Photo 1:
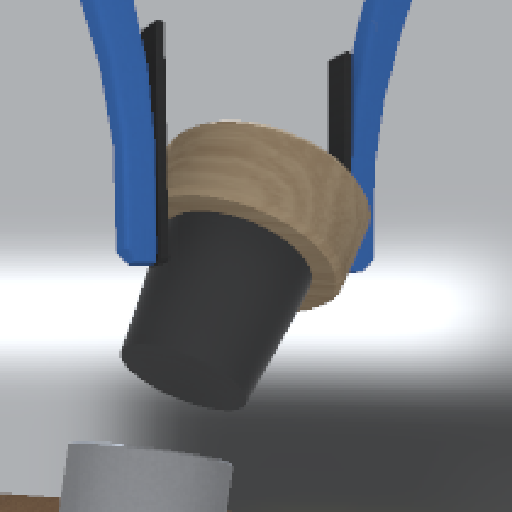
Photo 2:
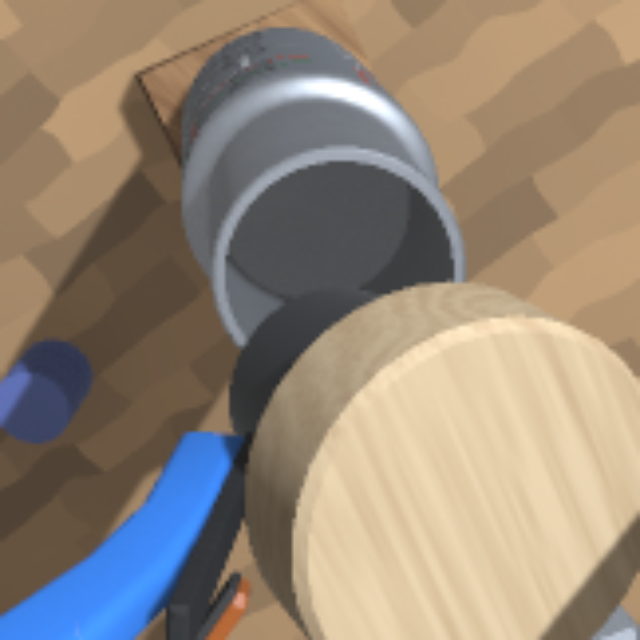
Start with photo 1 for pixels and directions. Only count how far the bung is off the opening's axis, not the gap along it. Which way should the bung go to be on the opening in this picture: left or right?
left
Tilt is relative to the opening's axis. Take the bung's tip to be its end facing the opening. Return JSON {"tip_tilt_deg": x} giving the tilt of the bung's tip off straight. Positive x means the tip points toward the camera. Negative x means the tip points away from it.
{"tip_tilt_deg": 10}
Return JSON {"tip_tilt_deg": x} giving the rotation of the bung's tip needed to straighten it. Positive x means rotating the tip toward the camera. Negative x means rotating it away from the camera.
{"tip_tilt_deg": -10}
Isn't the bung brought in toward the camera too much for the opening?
Yes
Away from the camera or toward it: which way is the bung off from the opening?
toward
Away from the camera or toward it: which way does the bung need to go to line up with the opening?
away
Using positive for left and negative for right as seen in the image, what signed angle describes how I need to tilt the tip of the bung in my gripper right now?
-15°
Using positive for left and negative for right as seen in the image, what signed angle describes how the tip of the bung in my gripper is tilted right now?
15°
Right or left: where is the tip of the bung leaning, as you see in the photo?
left
